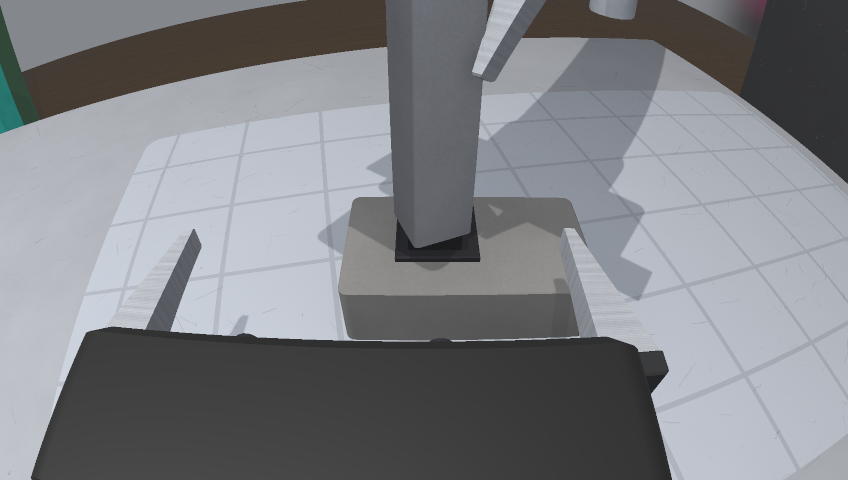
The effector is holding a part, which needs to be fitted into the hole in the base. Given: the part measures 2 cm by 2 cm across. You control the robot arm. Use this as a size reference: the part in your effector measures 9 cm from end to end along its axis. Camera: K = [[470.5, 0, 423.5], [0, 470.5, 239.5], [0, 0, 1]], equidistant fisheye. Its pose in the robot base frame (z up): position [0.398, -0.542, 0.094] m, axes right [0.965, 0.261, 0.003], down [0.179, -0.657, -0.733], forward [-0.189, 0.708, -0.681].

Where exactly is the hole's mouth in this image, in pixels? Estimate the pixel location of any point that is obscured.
[436, 228]
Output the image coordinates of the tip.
[431, 221]
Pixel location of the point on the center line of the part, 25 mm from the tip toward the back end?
[432, 158]
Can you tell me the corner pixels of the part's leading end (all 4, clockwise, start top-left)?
[393, 211], [446, 197], [472, 232], [415, 249]
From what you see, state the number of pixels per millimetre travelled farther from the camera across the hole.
2.0
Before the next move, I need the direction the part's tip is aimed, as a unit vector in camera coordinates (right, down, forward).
[0.00, 0.73, 0.68]
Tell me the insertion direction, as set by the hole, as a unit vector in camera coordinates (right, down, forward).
[0.00, 0.73, 0.68]
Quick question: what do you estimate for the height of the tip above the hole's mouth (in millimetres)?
3.1
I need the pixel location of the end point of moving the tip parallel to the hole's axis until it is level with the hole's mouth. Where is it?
[431, 228]
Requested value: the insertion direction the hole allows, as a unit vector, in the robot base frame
[0.00, 0.00, -1.00]
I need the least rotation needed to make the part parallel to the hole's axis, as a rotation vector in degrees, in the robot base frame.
[0, 0, 0]
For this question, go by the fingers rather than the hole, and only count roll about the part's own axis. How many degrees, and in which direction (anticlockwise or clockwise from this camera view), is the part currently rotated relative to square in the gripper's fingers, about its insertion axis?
29°, clockwise
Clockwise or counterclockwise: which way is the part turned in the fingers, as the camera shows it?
clockwise
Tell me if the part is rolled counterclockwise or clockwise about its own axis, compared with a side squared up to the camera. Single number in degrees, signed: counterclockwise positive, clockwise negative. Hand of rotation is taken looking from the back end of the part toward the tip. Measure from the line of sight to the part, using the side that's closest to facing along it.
24
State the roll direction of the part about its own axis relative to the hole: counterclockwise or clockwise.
counterclockwise
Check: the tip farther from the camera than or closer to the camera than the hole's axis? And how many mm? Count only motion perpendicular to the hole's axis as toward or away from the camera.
0.1 mm closer
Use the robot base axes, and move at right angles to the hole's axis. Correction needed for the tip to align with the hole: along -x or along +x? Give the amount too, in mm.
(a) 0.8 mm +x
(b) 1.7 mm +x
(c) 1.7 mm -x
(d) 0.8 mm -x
b
